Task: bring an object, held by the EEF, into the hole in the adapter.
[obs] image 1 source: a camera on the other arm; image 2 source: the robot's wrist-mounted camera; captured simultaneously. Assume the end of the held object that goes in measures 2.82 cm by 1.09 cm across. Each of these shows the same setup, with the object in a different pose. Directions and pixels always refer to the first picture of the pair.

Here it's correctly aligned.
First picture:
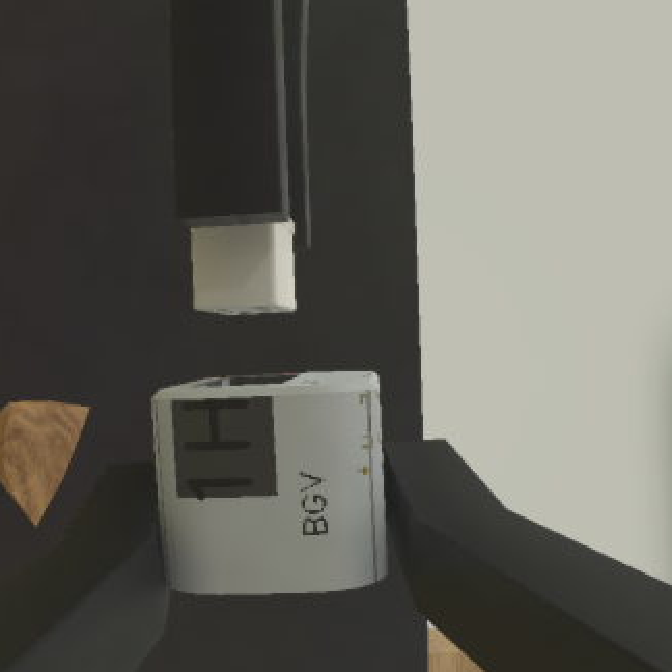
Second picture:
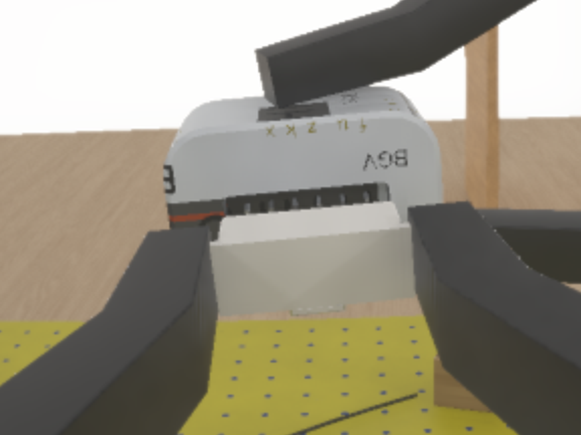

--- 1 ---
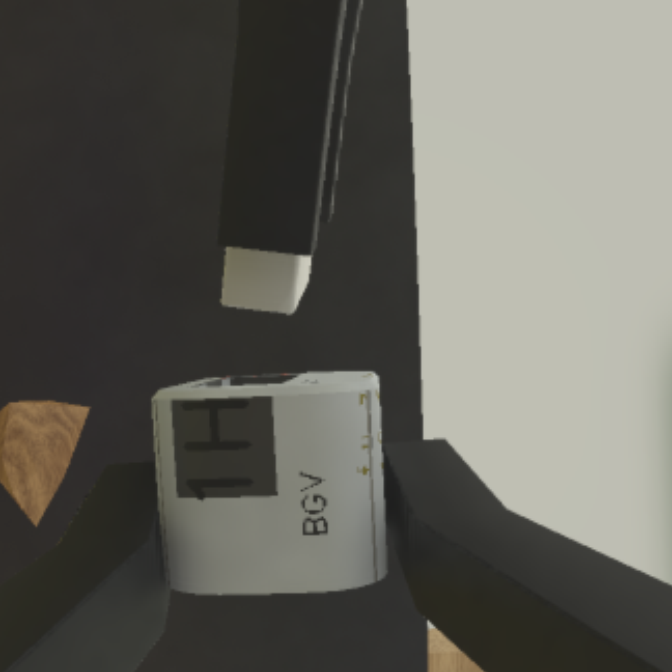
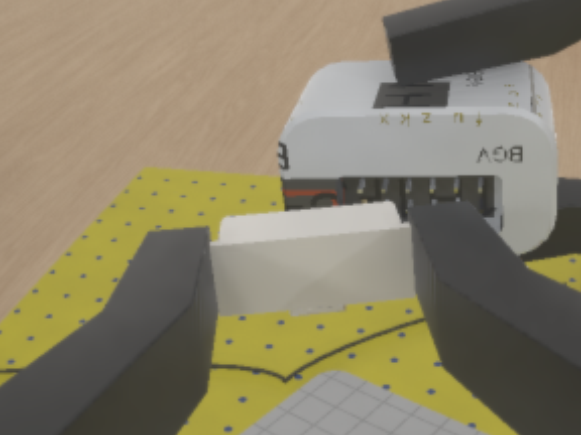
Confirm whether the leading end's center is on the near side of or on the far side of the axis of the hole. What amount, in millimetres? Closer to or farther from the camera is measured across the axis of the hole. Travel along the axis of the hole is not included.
Far side, 16.4 mm

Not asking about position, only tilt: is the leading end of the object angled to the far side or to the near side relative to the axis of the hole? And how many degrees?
Far side, 15°

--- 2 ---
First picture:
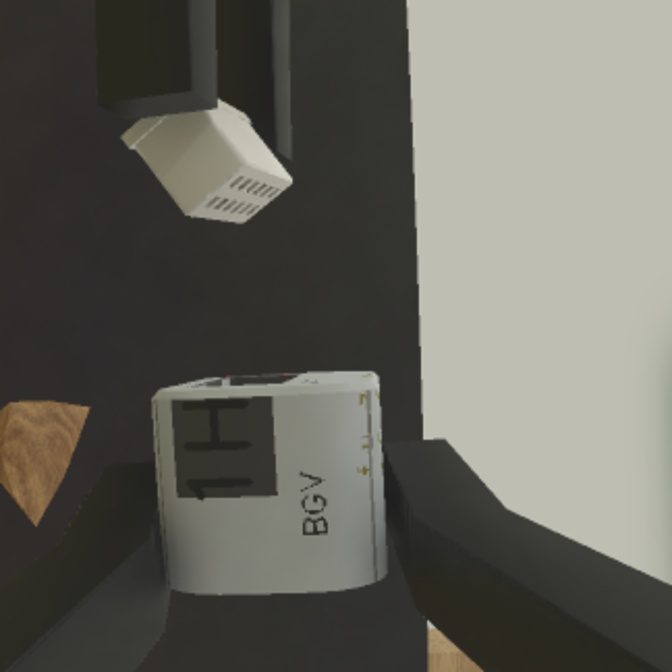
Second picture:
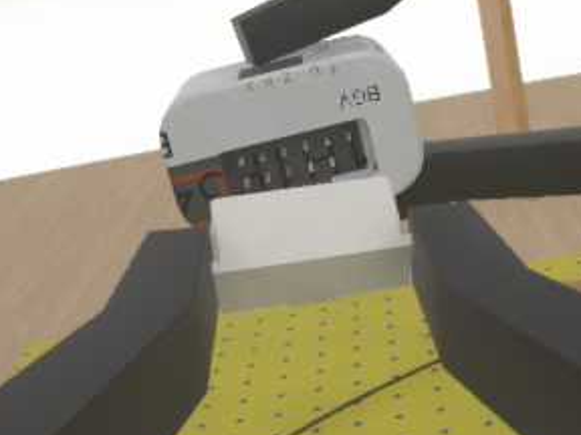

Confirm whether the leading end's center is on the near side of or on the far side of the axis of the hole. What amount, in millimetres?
0.0 mm

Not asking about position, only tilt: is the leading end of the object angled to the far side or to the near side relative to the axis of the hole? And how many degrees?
Near side, 6°

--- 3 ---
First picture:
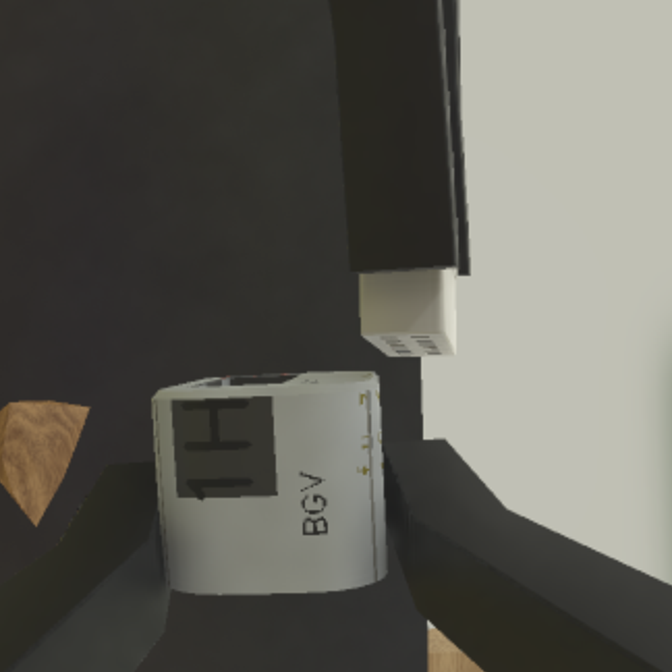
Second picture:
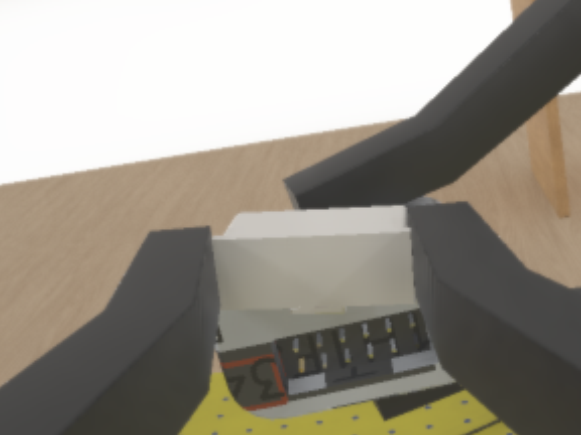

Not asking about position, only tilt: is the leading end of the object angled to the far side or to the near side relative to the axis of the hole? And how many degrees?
Near side, 7°

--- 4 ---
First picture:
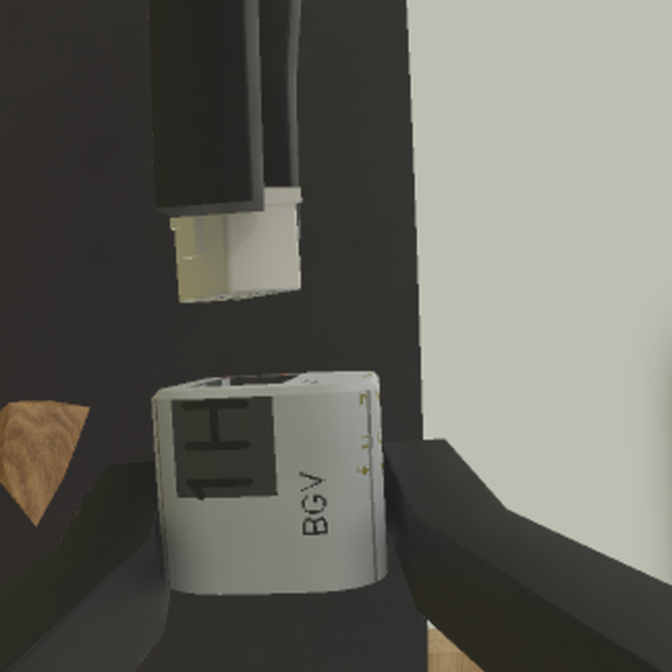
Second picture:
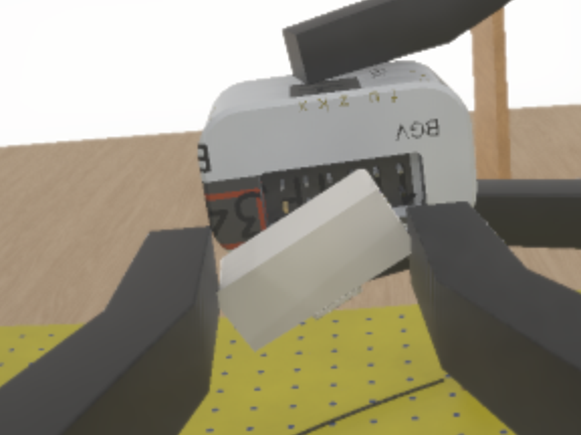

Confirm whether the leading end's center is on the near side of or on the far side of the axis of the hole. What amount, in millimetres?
Far side, 7.3 mm

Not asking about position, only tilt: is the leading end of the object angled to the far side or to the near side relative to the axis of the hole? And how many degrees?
Far side, 1°
